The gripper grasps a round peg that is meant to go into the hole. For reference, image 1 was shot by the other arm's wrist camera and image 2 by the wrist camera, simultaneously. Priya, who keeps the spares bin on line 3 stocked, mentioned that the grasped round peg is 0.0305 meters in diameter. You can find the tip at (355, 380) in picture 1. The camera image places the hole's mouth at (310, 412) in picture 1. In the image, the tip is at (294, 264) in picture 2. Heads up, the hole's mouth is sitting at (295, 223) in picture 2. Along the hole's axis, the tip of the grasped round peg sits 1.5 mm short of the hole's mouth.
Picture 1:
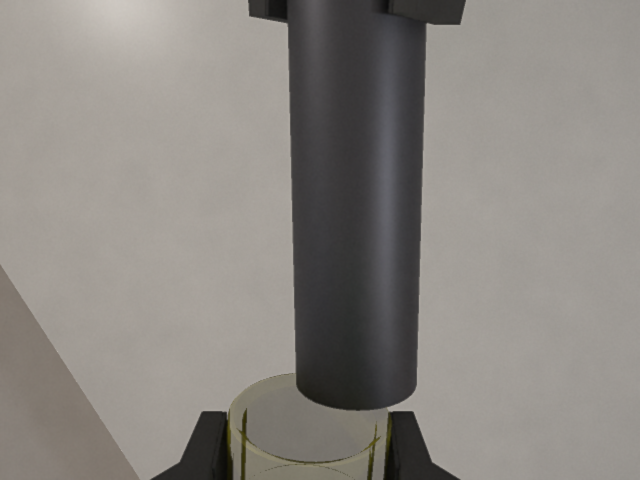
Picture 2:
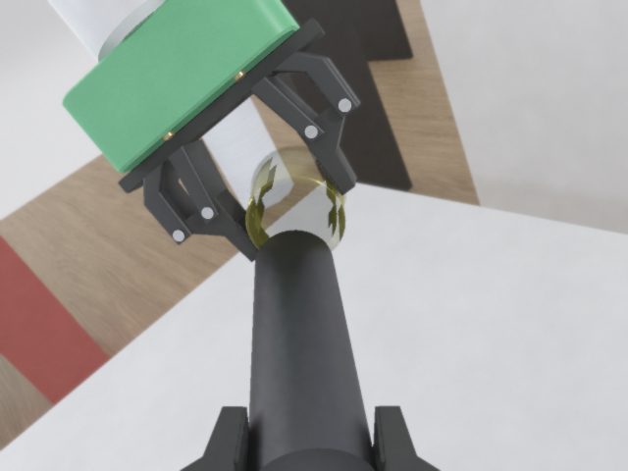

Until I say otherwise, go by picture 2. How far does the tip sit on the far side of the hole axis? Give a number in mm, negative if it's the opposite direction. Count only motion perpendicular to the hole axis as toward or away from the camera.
17.3
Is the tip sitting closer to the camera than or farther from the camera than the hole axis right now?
farther
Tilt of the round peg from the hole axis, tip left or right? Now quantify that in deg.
5° left
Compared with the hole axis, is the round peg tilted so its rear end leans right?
yes
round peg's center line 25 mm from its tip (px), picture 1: (356, 285)
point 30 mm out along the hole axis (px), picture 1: (317, 290)
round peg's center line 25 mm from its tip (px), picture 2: (297, 301)
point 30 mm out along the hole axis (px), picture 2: (291, 263)
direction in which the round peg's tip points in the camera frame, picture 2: [-0.08, -0.47, 0.88]
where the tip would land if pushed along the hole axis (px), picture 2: (294, 262)
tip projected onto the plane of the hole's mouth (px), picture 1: (355, 385)
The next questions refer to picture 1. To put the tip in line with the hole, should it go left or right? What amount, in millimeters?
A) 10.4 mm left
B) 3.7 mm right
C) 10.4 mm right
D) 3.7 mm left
A
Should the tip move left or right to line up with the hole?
left
